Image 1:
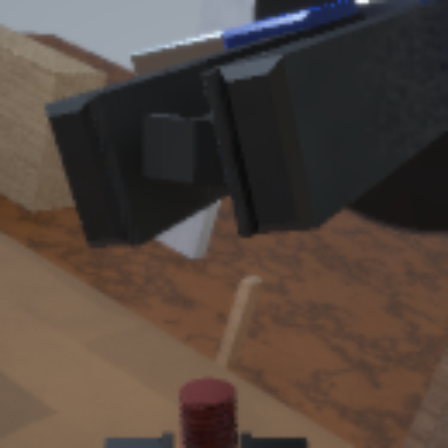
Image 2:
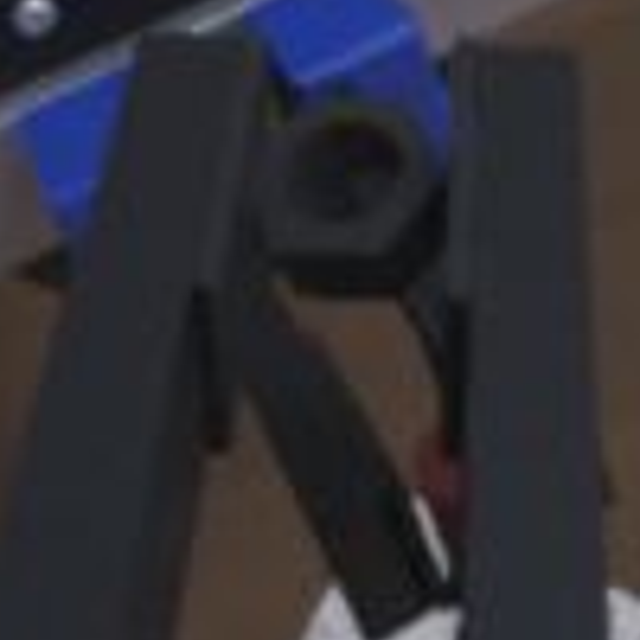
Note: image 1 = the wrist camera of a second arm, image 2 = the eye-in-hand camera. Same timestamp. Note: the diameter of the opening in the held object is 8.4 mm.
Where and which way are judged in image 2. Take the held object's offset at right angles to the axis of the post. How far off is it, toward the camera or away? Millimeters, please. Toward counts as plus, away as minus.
-1.9 mm

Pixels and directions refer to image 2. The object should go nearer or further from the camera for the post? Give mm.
Nearer, 1.9 mm.

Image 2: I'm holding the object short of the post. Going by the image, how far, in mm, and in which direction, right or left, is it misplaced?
0.8 mm, left

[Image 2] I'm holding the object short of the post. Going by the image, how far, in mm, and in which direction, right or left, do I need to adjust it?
0.8 mm, right

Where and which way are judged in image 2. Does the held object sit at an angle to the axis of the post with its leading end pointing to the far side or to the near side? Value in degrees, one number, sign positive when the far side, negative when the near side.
8

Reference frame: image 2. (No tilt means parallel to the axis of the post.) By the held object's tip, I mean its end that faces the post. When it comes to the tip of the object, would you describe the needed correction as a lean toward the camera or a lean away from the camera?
Toward

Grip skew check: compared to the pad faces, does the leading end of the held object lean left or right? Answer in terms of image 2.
Right
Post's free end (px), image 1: (207, 390)
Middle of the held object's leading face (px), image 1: (204, 178)
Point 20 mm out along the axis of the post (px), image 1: (203, 247)
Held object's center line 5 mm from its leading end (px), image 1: (205, 134)
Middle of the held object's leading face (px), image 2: (364, 221)
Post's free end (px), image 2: (457, 457)
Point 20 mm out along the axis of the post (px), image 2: (407, 312)
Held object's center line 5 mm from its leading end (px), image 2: (349, 184)
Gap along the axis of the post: 29.0 mm
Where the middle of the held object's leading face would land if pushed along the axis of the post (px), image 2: (442, 442)
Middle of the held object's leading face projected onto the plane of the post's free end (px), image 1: (210, 397)
